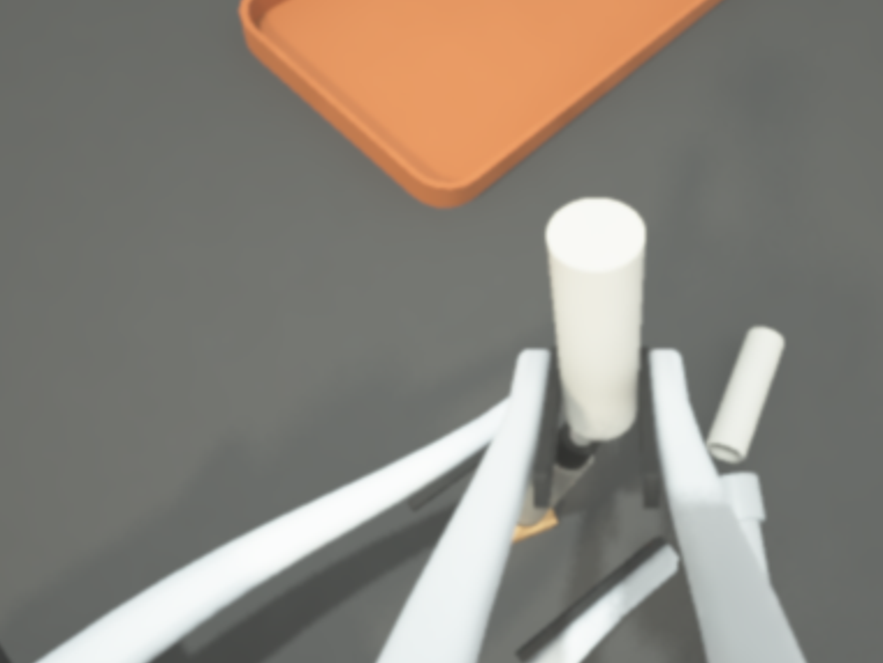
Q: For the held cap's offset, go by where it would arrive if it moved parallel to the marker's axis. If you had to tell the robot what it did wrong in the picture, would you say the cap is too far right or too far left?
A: I'd say it's too far left.
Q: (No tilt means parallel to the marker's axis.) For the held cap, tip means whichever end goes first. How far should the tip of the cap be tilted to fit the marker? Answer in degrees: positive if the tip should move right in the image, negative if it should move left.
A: -14°
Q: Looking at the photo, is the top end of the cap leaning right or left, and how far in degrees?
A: Left, 14°
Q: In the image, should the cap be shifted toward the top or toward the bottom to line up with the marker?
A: Toward the top
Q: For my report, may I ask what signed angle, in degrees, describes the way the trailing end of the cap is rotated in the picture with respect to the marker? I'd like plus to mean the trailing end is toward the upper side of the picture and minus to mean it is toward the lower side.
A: +11°
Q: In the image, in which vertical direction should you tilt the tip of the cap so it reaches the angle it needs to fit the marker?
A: Up
